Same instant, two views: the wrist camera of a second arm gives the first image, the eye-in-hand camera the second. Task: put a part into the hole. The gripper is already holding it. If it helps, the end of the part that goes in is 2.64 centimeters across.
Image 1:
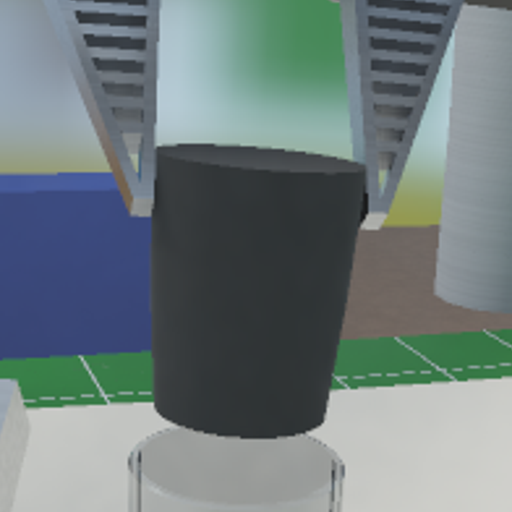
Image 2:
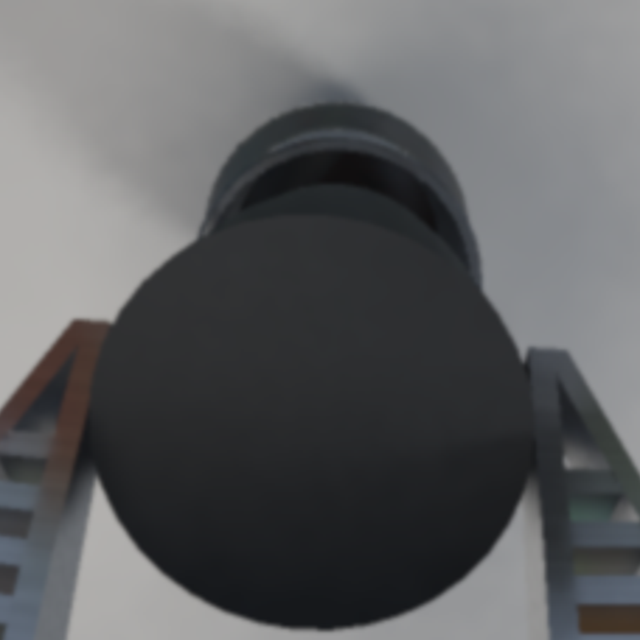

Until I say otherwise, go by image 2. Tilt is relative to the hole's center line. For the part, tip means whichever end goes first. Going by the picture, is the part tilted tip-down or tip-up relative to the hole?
tip-up

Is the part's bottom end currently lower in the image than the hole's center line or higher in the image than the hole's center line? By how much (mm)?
lower, 1.0 mm

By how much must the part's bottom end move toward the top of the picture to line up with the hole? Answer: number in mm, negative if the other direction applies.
+1.0

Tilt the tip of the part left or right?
Left
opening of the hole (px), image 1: (236, 460)
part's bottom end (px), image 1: (239, 409)
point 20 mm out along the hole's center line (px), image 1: (242, 321)
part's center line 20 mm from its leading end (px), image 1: (251, 265)
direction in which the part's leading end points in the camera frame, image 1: [-0.11, 0.97, 0.20]
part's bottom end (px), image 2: (332, 307)
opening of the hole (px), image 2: (336, 284)
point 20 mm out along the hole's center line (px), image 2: (336, 326)
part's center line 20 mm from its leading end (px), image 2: (321, 370)
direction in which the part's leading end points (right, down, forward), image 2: [-0.03, -0.17, 0.98]
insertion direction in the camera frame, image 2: [-0.07, -0.13, 0.99]
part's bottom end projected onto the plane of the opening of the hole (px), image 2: (333, 294)
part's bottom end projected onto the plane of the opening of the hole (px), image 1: (237, 457)

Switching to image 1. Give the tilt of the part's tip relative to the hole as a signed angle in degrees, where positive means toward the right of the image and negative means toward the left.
-2°
